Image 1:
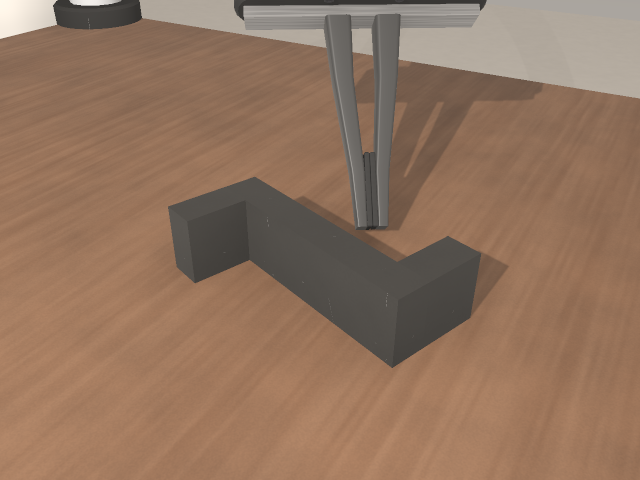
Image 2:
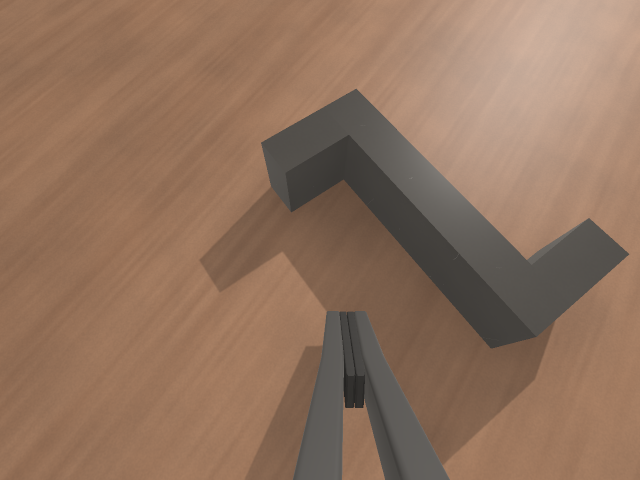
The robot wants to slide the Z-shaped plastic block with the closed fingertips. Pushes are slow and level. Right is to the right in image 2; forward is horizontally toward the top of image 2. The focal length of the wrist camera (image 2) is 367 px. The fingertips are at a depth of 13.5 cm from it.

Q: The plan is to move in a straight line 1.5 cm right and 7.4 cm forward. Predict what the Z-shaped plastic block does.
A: It slides, and turns clockwise by about 15° (seen from above).
